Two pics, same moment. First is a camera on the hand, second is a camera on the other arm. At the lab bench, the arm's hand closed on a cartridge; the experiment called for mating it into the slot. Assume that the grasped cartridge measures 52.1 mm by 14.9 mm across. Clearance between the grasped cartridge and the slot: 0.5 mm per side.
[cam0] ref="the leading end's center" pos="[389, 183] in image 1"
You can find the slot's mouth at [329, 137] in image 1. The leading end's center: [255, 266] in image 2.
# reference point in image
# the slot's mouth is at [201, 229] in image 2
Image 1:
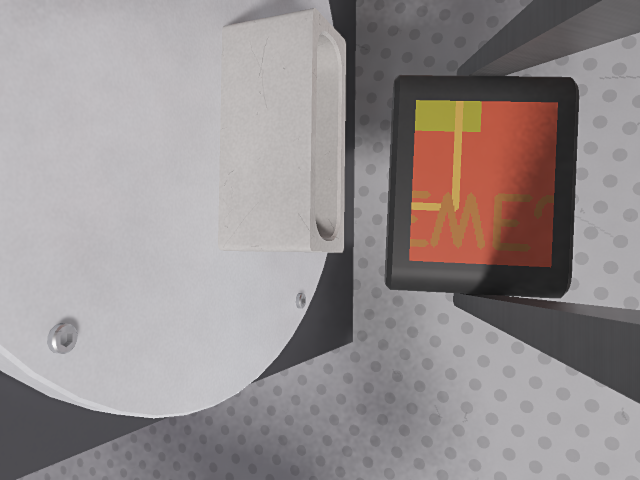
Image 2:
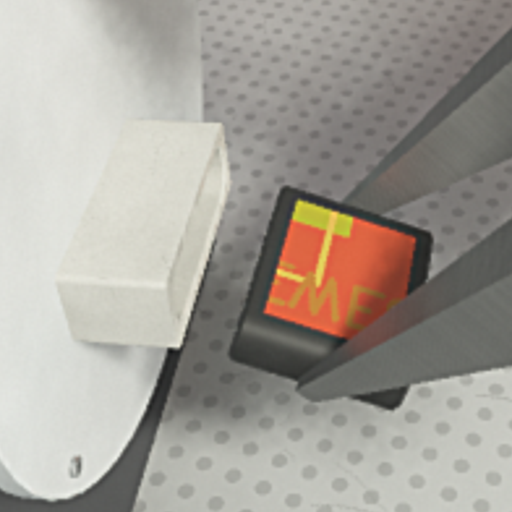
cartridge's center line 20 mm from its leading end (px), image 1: [472, 186]
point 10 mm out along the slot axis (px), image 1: [365, 134]
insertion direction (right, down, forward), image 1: [-0.91, 0.00, 0.41]
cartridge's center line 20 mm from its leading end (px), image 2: [333, 291]
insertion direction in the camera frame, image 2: [-0.99, -0.04, 0.11]
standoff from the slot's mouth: 17 mm
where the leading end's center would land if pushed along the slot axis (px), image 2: [188, 262]
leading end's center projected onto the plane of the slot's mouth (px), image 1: [326, 186]

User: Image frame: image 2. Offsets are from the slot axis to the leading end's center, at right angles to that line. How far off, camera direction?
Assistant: 10 mm too close to the camera.

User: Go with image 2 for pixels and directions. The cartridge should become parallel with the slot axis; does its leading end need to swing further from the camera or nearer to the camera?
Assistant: further

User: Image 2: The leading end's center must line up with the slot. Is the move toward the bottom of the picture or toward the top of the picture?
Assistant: up

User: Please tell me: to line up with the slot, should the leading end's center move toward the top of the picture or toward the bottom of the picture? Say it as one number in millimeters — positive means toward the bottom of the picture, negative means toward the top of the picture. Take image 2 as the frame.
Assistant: -8

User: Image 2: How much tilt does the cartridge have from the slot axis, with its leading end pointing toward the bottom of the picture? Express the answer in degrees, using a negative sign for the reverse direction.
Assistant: -14

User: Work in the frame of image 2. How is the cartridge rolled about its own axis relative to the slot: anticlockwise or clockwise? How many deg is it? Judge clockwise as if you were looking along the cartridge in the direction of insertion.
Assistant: 1° anticlockwise

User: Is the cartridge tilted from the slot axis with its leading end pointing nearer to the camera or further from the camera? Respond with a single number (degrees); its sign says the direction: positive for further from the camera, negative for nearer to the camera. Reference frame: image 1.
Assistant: -18

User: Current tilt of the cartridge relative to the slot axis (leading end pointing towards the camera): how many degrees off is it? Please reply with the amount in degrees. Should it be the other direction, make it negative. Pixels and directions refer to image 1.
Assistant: 18

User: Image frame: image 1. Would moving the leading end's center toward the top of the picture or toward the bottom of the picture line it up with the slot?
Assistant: up
